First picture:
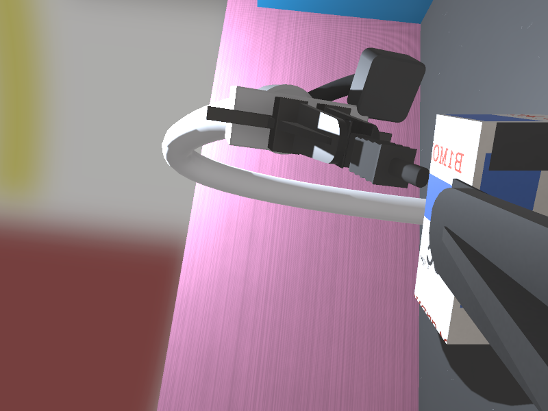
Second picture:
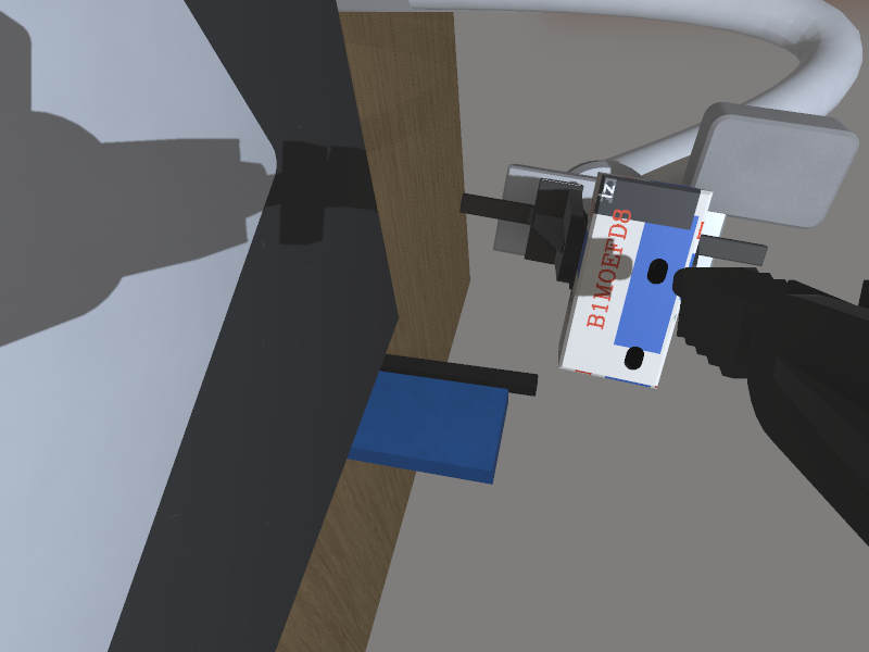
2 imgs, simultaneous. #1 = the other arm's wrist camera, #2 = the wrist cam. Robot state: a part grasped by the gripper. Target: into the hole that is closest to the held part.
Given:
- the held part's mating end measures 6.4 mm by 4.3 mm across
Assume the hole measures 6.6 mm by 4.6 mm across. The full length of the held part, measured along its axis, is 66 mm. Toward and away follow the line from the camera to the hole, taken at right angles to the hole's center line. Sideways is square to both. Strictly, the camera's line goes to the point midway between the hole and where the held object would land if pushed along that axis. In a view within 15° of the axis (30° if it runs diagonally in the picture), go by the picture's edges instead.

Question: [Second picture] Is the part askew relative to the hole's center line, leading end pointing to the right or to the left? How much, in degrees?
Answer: Left, 11 degrees
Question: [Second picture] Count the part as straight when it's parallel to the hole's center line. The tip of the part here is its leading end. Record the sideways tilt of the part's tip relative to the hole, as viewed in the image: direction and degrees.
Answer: Left, 11°
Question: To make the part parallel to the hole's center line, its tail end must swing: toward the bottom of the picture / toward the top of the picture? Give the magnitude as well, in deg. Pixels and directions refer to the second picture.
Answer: Up, 2 degrees
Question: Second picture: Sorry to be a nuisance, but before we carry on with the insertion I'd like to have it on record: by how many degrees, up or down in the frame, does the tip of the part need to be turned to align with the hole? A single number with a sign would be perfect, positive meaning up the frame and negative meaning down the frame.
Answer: -2°
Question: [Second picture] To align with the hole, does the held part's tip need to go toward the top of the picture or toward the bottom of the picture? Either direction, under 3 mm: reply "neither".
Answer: neither
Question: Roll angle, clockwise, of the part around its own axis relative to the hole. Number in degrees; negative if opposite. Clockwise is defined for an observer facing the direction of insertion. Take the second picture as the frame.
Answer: -9
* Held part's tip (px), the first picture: [422, 177]
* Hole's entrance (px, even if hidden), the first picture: [454, 193]
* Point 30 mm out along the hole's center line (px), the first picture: [415, 170]
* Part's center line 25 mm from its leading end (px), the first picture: [384, 162]
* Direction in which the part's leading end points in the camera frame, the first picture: [0.19, 0.29, -0.94]
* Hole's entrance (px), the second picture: [657, 271]
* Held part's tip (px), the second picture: [681, 281]
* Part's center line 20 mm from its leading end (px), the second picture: [720, 305]
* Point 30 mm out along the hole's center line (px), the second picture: [678, 298]
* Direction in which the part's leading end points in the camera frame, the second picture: [0.01, -0.30, 0.95]
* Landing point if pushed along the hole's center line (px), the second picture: [671, 270]
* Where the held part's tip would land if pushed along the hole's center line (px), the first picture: [443, 190]
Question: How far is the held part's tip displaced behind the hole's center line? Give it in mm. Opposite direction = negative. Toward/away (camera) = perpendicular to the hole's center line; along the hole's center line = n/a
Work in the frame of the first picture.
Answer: -3.1
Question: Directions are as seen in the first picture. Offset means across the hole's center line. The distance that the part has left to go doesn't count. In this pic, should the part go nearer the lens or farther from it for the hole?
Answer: Farther
